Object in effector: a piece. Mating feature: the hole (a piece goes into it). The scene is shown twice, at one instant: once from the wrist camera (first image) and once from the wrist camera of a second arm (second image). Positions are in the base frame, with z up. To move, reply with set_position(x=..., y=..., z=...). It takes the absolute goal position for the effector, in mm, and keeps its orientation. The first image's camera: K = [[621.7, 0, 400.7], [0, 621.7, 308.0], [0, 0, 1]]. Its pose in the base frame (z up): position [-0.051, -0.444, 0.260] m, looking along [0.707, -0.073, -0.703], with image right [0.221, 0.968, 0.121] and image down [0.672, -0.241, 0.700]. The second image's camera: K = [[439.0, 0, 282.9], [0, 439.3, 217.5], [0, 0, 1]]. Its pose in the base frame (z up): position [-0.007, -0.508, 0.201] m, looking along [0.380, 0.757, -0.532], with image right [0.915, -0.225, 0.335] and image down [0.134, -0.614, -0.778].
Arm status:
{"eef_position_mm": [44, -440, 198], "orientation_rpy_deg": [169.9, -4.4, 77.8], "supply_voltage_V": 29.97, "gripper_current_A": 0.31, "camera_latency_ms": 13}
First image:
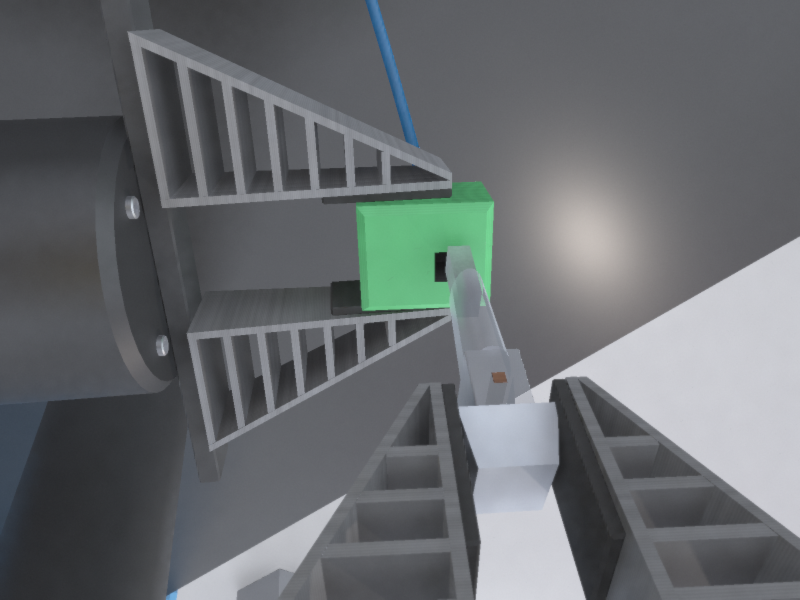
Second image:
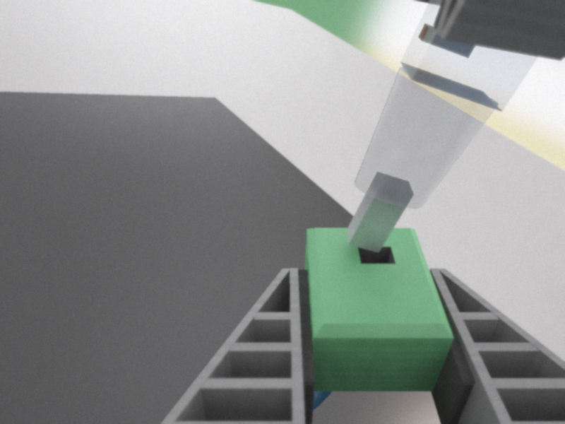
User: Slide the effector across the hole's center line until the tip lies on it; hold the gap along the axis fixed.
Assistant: set_position(x=46, y=-443, z=199)

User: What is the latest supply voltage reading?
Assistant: 29.97 V
